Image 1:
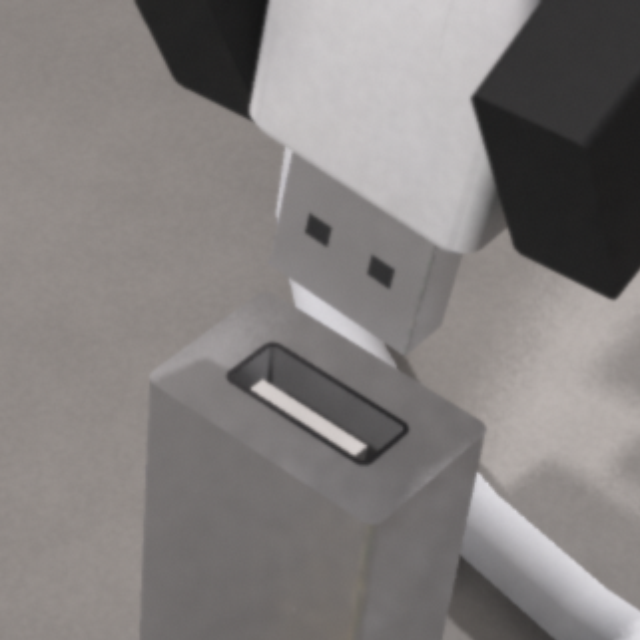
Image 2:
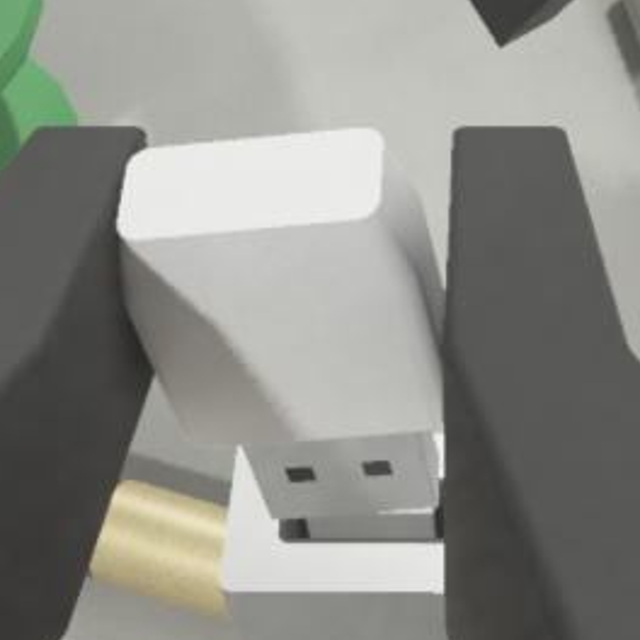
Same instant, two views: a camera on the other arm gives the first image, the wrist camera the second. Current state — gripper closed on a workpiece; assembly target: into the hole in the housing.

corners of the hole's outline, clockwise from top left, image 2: [289, 482], [450, 482], [447, 538], [283, 538]
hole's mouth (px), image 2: [367, 510]
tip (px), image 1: [354, 295]
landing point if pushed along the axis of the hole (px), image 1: [343, 380]
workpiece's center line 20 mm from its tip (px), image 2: [297, 318]
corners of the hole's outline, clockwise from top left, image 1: [229, 377], [272, 344], [405, 428], [363, 463]

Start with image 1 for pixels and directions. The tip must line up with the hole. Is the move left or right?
left
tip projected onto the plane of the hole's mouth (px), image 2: [365, 546]
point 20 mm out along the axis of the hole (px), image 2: [341, 350]

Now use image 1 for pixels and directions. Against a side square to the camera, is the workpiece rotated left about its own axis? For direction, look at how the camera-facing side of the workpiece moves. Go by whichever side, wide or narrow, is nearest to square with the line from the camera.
yes
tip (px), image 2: [356, 487]
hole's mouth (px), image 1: [317, 402]

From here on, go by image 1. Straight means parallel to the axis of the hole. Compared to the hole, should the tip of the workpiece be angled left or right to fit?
Right.

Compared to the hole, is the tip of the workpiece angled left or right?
Left.

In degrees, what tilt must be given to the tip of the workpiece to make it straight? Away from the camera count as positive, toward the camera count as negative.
-3°

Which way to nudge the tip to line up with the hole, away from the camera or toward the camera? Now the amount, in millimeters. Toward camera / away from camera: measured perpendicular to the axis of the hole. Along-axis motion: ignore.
2.6 mm toward

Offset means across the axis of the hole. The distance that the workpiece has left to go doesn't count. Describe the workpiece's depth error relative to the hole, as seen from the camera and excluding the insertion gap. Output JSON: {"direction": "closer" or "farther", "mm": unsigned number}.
{"direction": "farther", "mm": 2.6}

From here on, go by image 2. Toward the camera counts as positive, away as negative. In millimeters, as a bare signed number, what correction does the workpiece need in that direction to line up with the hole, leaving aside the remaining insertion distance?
-3.0
